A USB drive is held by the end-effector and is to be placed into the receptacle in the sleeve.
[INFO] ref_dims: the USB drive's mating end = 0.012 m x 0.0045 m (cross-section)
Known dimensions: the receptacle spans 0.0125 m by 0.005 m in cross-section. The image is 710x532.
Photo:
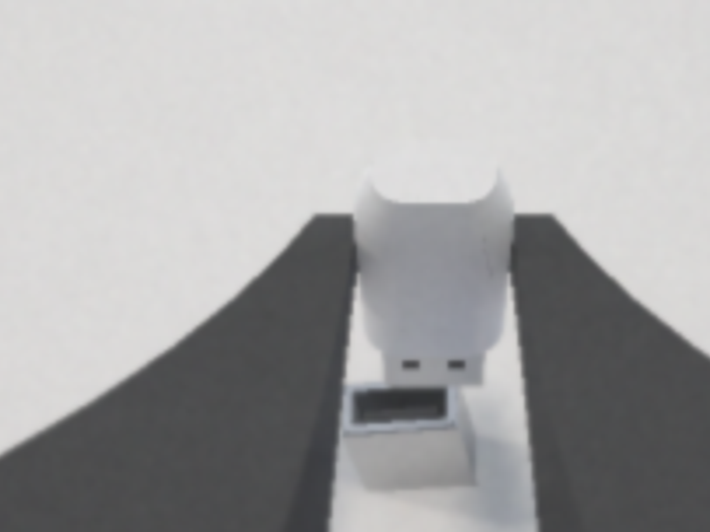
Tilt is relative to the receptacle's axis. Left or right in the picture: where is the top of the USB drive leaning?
Right
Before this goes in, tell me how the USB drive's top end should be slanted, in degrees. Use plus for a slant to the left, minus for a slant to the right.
+9°
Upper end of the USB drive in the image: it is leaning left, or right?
right
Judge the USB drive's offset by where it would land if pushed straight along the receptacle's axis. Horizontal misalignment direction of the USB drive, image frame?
right
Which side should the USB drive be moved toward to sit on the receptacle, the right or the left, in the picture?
left
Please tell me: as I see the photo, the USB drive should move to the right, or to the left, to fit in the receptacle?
To the left
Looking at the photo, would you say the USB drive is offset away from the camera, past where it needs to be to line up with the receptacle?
No
